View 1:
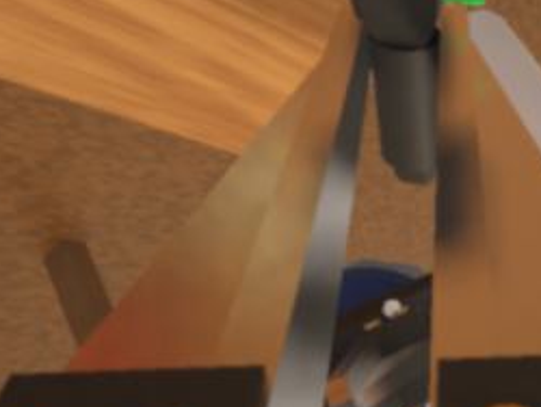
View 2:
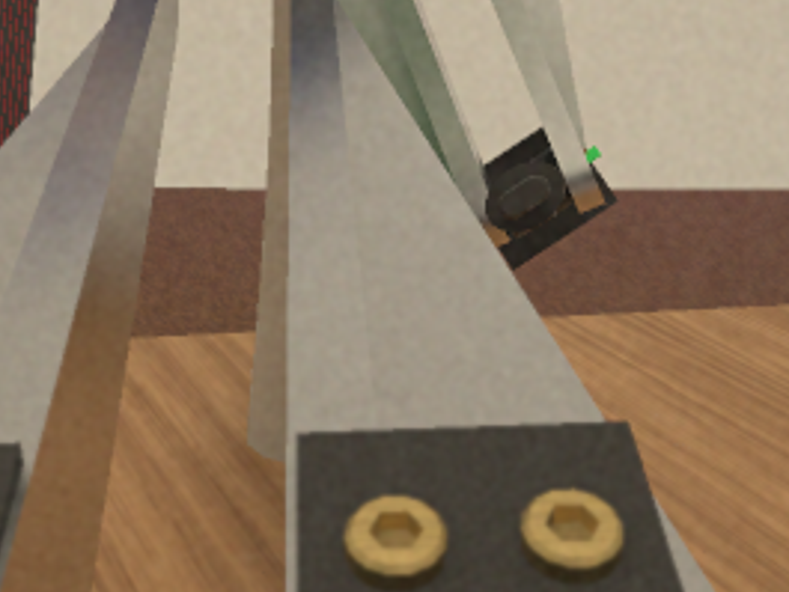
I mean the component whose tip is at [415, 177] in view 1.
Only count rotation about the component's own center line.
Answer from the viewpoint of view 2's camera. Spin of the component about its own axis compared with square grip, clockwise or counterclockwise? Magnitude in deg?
Counterclockwise, 12°
